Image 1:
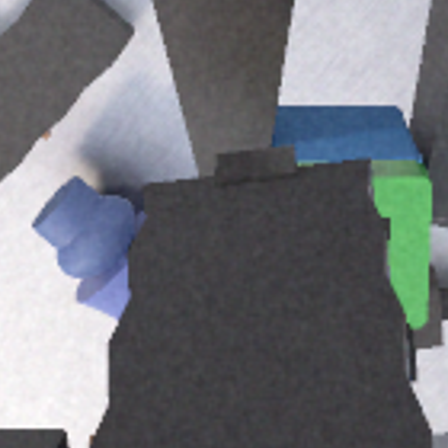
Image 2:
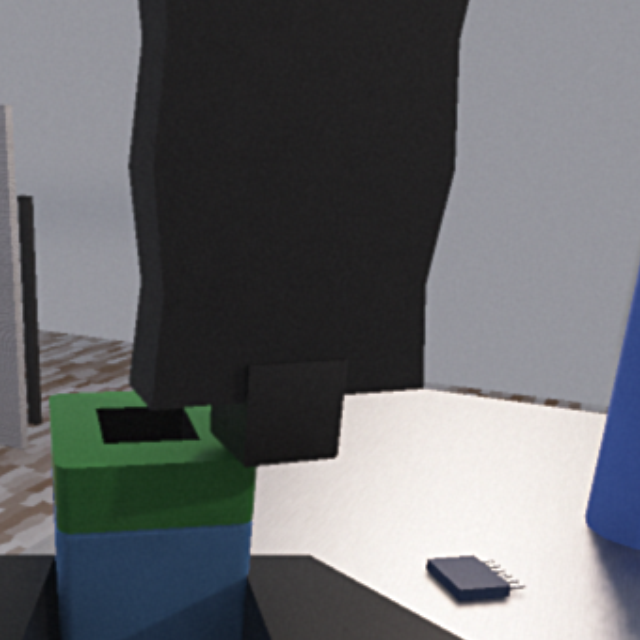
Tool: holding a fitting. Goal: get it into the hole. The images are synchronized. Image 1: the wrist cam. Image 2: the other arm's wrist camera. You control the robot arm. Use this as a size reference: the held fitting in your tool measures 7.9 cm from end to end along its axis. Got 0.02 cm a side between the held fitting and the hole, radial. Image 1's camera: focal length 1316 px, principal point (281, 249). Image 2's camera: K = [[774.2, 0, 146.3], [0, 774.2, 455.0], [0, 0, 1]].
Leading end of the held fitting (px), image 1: (260, 184)
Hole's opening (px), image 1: (349, 255)
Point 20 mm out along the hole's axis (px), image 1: (363, 333)
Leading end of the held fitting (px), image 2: (271, 446)
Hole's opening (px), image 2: (145, 423)
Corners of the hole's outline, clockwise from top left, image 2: (95, 408), (182, 404), (200, 440), (103, 444)
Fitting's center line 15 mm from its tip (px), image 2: (284, 260)
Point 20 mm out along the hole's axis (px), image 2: (149, 192)
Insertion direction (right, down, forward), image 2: [-0.02, 0.91, 0.42]
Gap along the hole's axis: 1 mm
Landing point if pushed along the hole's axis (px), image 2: (270, 456)
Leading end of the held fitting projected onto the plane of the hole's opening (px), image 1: (260, 181)
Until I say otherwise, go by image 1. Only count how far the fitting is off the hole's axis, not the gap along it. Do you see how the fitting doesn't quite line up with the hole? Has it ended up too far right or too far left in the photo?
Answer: It's ended up too far left.
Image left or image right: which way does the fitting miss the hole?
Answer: Image left
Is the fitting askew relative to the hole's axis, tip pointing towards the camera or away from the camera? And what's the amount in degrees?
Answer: 4 deg towards
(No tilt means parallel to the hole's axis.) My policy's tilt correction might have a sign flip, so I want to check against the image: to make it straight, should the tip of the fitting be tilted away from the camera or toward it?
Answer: The tip should be tilted away from the camera.
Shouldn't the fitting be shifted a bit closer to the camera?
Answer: No
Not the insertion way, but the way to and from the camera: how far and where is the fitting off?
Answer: 9 mm too close to the camera
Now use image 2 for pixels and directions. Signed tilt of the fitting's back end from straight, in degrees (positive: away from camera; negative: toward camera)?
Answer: +4°
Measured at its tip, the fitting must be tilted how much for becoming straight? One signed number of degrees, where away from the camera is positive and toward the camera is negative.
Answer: +4°
